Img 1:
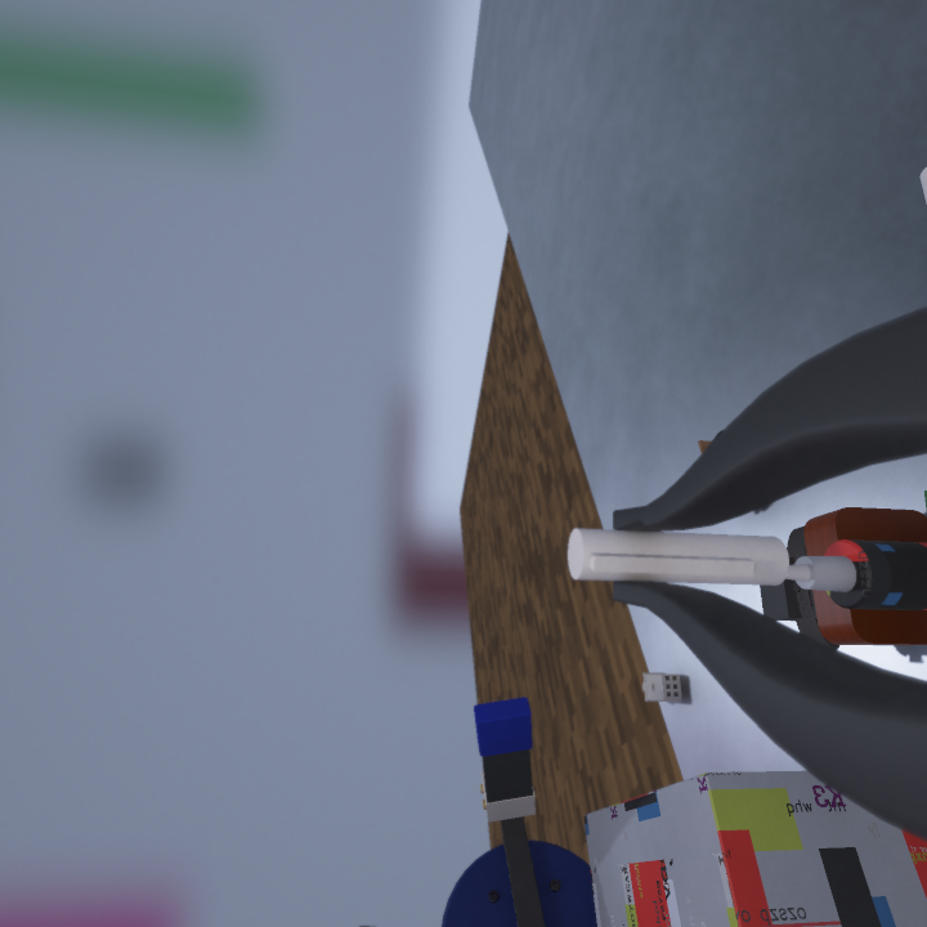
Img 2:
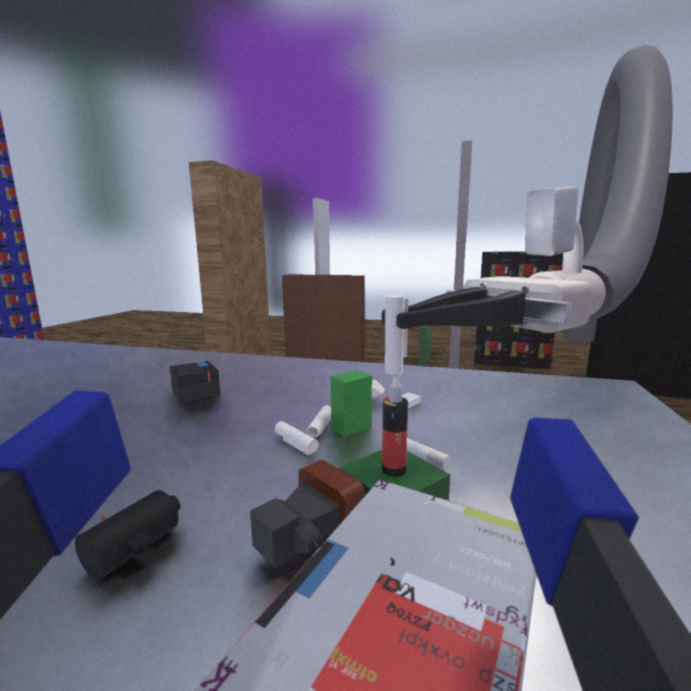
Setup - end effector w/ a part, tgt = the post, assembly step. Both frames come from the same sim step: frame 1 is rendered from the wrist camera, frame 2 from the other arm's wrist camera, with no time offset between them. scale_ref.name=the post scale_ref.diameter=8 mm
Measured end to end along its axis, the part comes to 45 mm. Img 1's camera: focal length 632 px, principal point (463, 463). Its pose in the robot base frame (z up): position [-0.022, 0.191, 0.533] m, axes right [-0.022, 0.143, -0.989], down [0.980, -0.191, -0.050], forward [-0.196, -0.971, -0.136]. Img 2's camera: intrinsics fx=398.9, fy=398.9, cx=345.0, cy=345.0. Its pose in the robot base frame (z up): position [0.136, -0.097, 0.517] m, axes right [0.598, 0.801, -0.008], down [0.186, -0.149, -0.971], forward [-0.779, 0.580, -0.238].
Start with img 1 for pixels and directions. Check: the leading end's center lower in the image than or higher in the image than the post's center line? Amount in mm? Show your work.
Leading end at (774, 560), post at (778, 572)
Gap along the axis ≈ 0.9 mm
Pushed straight on, it lands at (778, 561)
Its miss has a component of 11.0 px up in the image
Scale that way ≈ 4.59 px/mm
Offset = 11.0 / 4.59 = 2.4 mm
=> 2.4 mm higher

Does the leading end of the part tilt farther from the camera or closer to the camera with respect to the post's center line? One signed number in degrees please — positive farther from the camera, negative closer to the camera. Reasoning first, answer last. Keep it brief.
Leading end at (774, 560)
30 mm back along its center line: (645, 556)
If it were straight, that would be at (645, 556)
The difference has a component of 0.3 px farther from the camera
At about 1.98 px/mm, that's 0.3 / 1.98 = 0.2 mm
Its back end leans asin(0.2 / 30) = 0° that way
=> 0

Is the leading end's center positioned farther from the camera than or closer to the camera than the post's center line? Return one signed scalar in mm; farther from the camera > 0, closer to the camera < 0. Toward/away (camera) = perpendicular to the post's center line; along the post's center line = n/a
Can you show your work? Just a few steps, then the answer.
Img 1: leading end at (774, 560), post at (778, 572)
Img 2: leading end at (393, 372), post at (396, 375)
Let g be the gap along the axis, d the offset away from img 1's camera, and s the offset downward in img 1
s ≈ -2.4 mm
In img 1 it looks 0.6 mm out along the axis: 0.83 g + 0.56 d + 0.01 s = 0.6
In img 2 it looks 1.5 mm out along the axis: 0.95 g - 0.2 d - 0.23 s = 1.5
Solving: g = 0.9 mm, d = -0.3 mm
=> -0.3

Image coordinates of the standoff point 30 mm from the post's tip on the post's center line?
(648, 568)

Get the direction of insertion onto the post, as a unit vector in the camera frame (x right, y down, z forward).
[0.99, 0.05, 0.14]

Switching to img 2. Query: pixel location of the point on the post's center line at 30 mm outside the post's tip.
(397, 325)

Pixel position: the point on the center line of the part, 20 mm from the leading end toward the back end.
(394, 339)

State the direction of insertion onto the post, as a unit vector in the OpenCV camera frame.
[0.01, 0.97, 0.24]

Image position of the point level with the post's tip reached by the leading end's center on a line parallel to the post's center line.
(393, 373)

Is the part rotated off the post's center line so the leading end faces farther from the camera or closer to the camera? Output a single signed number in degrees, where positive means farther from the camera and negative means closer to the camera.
0

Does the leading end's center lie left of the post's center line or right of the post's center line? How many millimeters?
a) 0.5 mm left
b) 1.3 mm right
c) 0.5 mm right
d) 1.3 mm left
d

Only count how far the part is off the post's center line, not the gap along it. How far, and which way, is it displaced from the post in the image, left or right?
1.3 mm left
